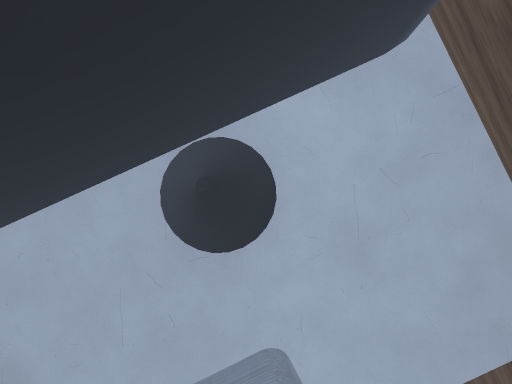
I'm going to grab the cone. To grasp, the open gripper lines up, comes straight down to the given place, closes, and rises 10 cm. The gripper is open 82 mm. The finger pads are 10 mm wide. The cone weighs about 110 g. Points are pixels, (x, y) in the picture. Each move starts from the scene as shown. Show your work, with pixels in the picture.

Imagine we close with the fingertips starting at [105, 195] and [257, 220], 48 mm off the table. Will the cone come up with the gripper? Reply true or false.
Way in: clear.
The fingers overlap it by 17 mm from their tips.
They meet a corner or a slope.
That's too steep for friction to hold.
Answer: false

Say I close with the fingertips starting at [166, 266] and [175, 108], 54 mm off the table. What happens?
Way in: clear.
Between the pads: nothing. They close 2 mm to the side of it.
Answer: The fingers miss it, and close on air.
